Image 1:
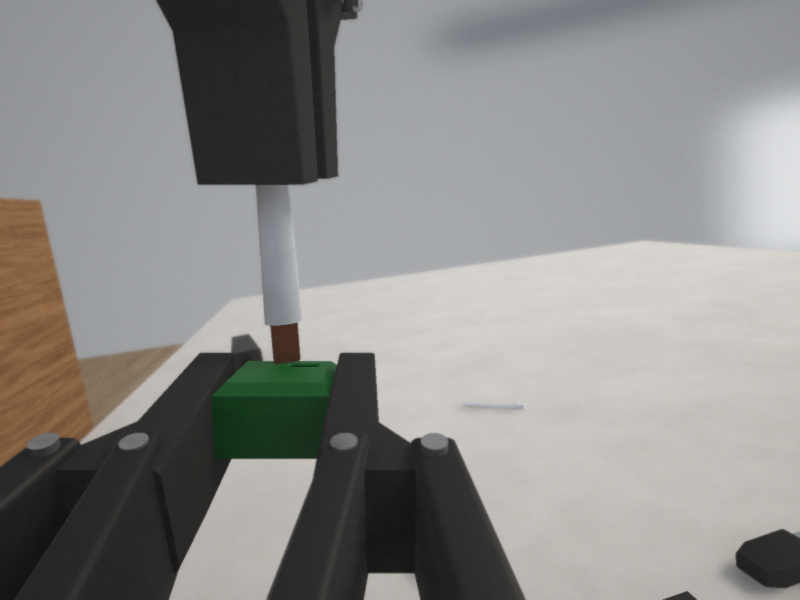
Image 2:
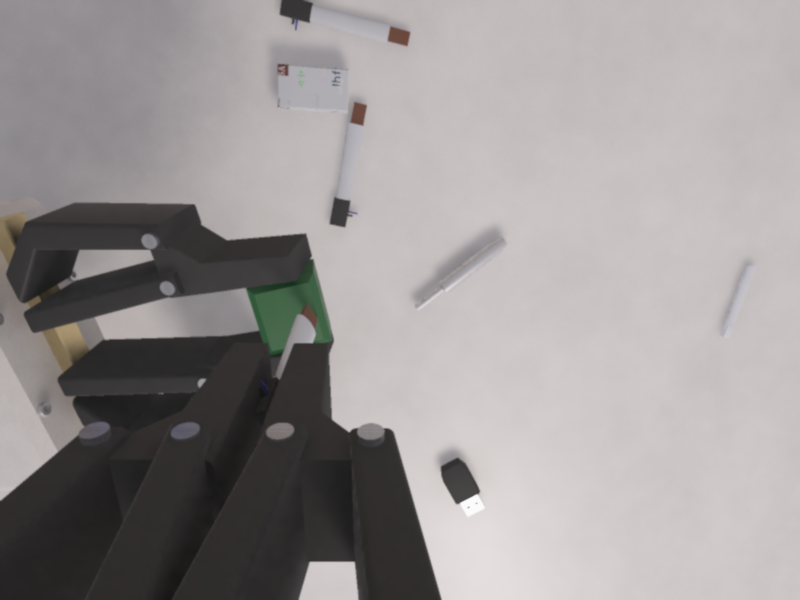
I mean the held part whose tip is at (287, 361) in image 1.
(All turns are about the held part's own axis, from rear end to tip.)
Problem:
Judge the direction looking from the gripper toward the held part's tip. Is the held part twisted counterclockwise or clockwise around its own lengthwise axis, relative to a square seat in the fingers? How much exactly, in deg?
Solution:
Counterclockwise, 30°
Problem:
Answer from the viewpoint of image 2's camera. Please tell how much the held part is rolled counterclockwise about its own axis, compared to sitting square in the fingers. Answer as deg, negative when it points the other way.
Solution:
30
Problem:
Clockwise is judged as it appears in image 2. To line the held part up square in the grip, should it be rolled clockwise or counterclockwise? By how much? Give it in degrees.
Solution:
Clockwise, 30°
